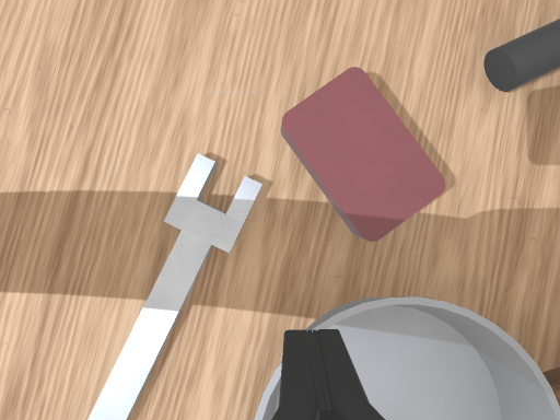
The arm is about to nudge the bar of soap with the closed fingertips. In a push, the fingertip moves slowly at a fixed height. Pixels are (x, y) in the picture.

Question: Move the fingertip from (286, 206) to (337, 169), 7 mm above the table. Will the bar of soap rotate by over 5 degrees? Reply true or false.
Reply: false
